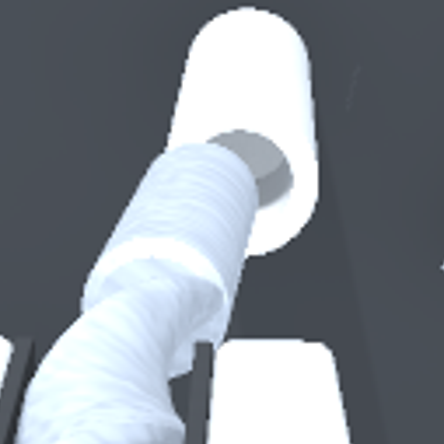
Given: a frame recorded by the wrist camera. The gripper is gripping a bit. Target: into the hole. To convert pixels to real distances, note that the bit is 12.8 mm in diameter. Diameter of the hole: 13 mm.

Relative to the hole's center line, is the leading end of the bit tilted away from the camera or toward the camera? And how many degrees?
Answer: Away, 2.2 degrees

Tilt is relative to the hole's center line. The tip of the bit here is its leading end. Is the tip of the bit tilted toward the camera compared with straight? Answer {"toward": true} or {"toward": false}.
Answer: {"toward": false}

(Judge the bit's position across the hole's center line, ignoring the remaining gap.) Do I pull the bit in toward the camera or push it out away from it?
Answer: Push it out away from the camera, 3.6 mm.

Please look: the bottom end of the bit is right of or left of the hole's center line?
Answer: Left

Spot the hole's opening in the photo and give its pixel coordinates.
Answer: (239, 181)

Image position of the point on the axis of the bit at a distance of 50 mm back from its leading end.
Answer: (141, 344)

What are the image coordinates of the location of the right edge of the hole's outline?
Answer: (293, 187)

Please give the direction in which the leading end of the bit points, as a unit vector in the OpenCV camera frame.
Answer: [0.06, -0.21, 0.98]

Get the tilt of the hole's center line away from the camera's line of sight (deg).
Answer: 16.1 degrees

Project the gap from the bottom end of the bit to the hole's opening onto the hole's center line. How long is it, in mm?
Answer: 19.9 mm

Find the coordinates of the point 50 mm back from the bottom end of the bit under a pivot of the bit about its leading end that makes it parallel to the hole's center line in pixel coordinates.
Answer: (174, 370)

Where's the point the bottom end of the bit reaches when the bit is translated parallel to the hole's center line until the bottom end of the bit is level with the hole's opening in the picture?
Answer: (207, 149)

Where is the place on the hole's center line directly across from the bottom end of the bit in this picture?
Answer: (236, 231)

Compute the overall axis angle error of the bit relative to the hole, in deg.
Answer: 4.0 degrees
